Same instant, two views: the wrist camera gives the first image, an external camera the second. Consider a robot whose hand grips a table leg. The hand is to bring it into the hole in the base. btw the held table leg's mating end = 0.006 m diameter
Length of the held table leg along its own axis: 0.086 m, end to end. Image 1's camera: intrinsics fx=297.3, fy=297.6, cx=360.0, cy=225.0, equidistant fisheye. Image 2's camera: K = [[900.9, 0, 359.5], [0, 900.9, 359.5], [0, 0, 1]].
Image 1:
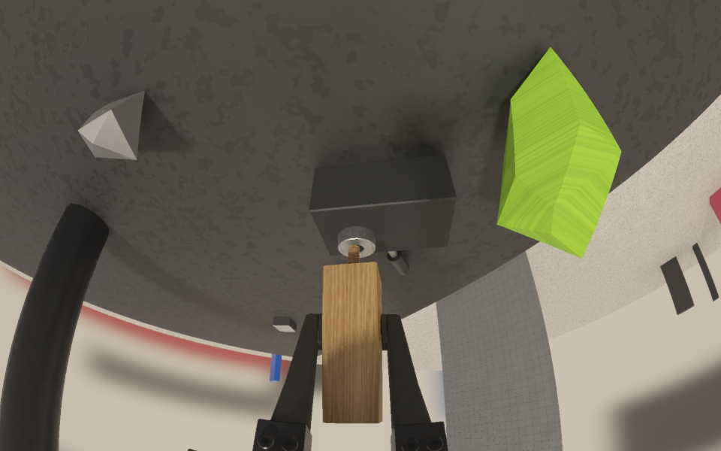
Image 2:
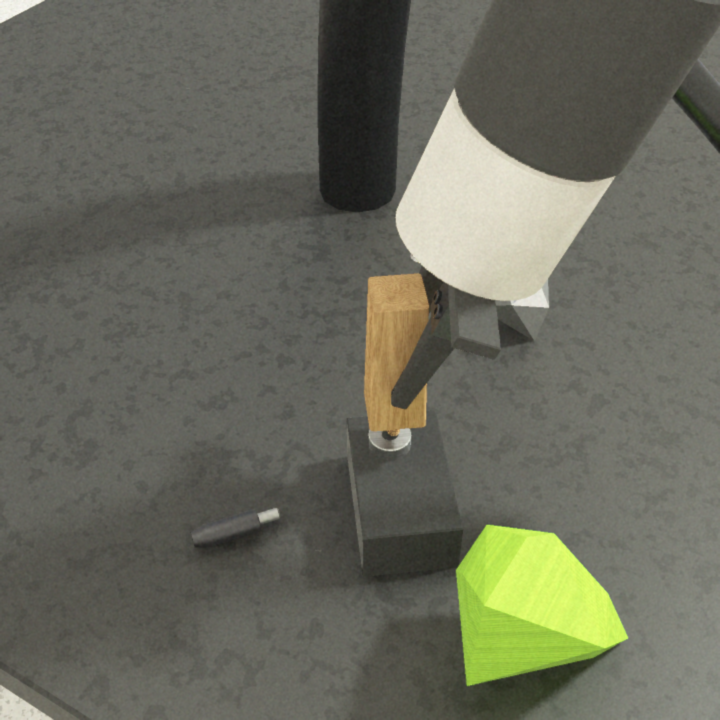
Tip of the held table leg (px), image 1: (353, 247)
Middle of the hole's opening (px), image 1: (356, 249)
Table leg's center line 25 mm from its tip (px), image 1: (353, 292)
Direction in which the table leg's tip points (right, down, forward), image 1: [-0.01, -0.81, 0.58]
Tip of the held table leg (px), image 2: (393, 431)
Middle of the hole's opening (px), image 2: (389, 433)
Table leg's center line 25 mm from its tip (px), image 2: (394, 395)
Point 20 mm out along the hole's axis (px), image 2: (390, 404)
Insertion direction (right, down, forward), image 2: [0.01, 0.71, 0.70]
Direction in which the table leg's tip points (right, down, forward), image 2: [0.01, 0.70, 0.71]
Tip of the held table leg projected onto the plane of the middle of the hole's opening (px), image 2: (393, 431)
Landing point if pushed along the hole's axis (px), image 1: (353, 247)

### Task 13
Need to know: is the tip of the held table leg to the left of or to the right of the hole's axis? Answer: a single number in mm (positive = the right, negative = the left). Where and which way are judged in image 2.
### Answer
+2

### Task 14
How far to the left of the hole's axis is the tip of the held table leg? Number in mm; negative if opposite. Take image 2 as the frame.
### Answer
-2

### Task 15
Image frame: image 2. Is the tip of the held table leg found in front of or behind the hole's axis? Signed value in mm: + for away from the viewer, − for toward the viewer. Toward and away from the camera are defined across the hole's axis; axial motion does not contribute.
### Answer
+1

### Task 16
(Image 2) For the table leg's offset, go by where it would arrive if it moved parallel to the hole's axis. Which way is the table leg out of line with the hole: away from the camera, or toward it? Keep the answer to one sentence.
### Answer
It is out of line away from the camera.
